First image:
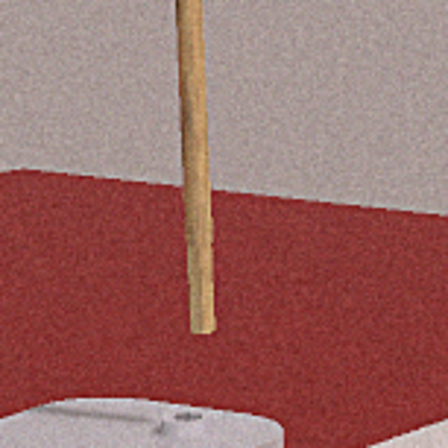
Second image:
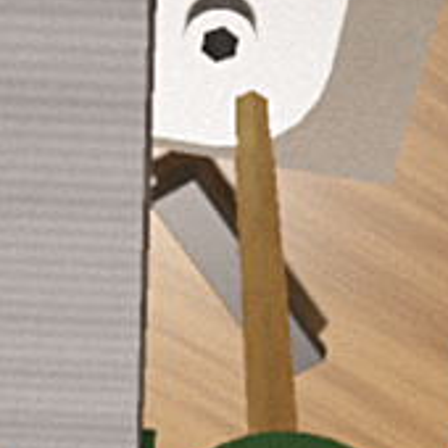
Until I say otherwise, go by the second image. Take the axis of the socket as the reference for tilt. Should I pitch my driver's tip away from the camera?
No.
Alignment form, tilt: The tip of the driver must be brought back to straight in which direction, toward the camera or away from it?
The tip must be brought back 2° toward the camera.
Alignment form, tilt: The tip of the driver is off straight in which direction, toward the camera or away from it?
The tip is off straight by 2° away from the camera.
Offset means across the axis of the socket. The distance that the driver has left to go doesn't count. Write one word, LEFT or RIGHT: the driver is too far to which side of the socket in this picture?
RIGHT
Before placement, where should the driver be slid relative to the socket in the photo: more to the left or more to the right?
It should be slid more to the left.
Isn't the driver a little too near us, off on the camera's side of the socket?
No
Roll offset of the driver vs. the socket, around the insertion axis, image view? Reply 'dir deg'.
ccw 8
